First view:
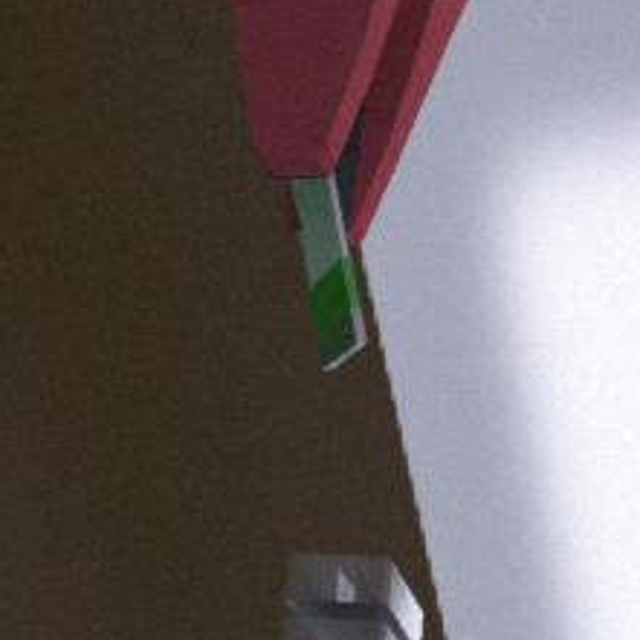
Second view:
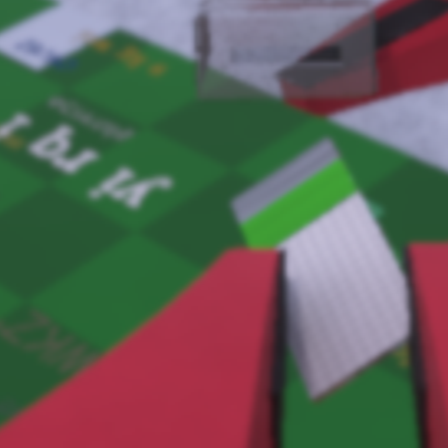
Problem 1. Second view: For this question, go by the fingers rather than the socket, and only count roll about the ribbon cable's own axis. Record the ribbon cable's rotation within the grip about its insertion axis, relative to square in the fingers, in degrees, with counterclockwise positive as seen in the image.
+29°

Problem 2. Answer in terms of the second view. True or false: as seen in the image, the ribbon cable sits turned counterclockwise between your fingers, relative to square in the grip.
True

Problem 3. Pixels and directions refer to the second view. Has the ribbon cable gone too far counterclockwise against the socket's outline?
Yes

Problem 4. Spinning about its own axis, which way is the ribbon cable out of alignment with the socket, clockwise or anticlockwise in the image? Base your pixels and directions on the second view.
It's out anticlockwise.

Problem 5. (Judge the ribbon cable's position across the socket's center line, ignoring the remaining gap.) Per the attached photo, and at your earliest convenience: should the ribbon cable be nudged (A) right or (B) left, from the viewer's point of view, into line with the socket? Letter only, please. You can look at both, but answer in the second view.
B

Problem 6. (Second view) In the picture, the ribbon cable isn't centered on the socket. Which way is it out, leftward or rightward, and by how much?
Rightward, 1 mm

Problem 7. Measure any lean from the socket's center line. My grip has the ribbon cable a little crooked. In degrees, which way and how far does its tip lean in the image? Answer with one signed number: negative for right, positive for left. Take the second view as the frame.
17°

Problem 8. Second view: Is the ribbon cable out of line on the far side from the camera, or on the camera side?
On the far side from the camera, 5 mm.

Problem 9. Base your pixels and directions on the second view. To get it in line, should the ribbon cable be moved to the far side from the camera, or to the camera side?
To the camera side, 5 mm.

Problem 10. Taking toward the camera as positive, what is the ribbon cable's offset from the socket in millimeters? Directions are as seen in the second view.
-5 mm

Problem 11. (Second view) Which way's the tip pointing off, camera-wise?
Toward the camera.

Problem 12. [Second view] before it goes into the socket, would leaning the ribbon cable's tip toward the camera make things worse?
yes

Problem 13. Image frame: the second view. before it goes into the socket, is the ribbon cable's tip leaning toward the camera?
yes
